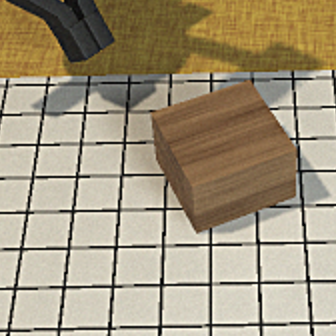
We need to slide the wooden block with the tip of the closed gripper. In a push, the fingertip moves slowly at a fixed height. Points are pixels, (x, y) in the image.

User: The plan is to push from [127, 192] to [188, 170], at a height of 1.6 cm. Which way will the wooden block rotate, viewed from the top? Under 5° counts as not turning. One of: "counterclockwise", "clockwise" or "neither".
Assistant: neither
